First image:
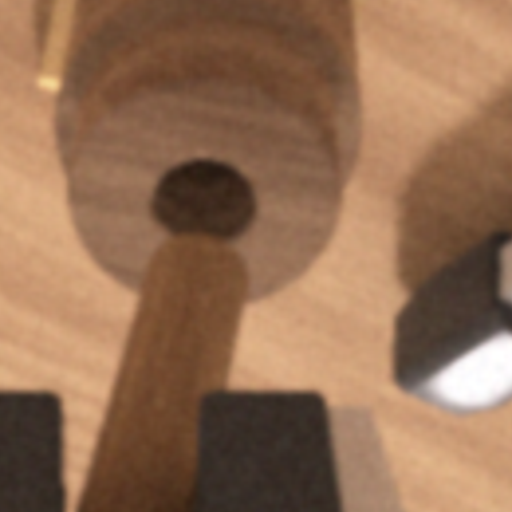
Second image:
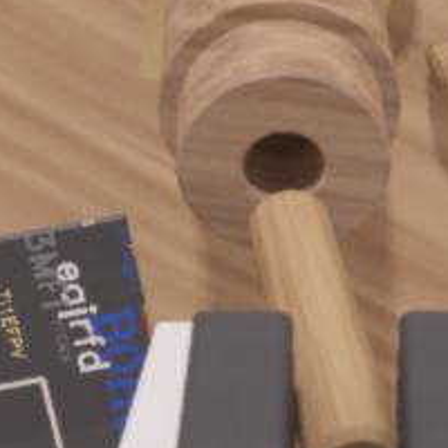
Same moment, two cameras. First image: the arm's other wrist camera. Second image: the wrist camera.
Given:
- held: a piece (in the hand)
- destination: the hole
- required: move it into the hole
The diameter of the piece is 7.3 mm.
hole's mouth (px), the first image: (203, 204)
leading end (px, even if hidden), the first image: (200, 269)
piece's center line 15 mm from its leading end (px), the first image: (166, 401)
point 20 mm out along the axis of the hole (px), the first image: (195, 368)
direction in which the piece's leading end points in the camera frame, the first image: [0.18, -0.63, 0.76]
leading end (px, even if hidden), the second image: (287, 219)
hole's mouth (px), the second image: (284, 168)
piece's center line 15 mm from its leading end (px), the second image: (315, 322)
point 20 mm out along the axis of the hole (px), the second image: (292, 297)
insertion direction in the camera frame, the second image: [-0.07, -0.63, 0.77]
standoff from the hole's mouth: 8.6 mm
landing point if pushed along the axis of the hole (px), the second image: (284, 168)
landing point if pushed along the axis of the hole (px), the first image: (203, 204)
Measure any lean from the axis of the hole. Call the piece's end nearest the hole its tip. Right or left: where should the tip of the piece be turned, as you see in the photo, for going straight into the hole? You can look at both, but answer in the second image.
right
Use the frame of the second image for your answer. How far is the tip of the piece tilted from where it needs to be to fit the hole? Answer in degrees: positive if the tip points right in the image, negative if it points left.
-7°
